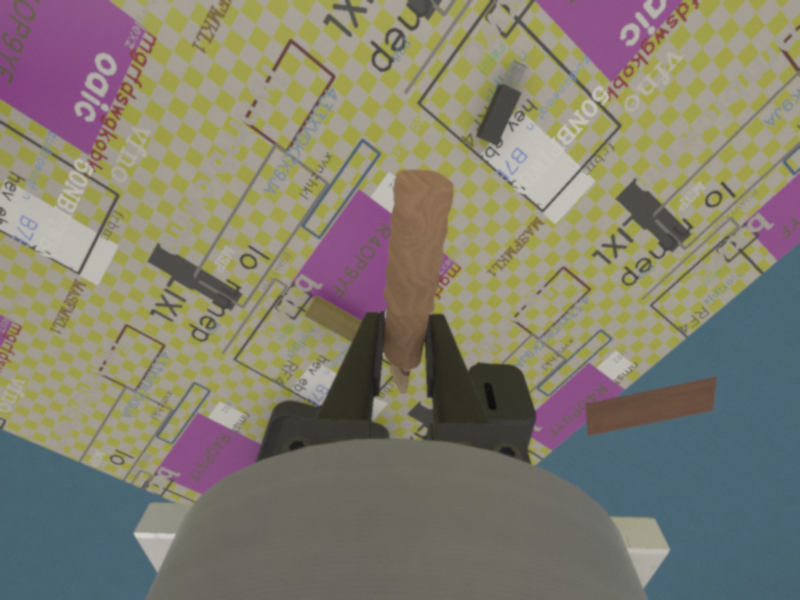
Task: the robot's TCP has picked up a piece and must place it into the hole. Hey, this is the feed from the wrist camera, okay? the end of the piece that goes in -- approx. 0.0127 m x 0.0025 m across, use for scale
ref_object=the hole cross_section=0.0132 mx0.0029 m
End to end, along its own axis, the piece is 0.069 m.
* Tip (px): (398, 381)
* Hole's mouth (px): (490, 395)
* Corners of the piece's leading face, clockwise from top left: (389, 369), (395, 368), (407, 393), (400, 394)
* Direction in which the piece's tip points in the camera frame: [-0.10, 0.84, 0.54]
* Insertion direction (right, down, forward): [-0.01, 0.84, 0.54]
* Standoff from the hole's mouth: 6.6 mm
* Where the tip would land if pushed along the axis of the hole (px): (398, 395)
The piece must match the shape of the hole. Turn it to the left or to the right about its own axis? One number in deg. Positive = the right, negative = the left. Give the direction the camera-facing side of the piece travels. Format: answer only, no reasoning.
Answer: -20.7
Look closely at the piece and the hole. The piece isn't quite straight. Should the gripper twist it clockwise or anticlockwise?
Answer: clockwise
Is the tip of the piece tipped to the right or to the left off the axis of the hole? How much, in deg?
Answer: 4.8° left
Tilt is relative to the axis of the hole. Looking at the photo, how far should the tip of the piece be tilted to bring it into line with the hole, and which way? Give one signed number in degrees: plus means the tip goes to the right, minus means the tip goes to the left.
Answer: 4.8°
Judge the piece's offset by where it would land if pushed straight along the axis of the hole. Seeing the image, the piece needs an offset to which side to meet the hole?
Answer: The right
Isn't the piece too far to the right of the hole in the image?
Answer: No
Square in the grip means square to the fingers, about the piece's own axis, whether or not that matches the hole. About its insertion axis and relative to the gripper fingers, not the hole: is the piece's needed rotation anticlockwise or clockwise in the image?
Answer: clockwise
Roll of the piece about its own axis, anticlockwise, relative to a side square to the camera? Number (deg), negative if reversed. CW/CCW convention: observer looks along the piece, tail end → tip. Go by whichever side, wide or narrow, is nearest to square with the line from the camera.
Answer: 24.4
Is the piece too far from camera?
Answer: No
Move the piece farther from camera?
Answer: Yes
